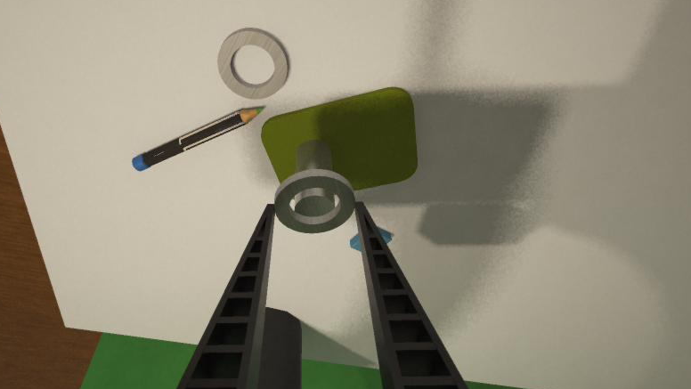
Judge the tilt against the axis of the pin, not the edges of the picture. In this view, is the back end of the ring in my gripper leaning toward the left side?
No

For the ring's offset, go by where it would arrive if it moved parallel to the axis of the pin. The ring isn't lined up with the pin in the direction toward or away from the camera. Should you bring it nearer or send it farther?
Farther

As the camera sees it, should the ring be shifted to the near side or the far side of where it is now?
the far side
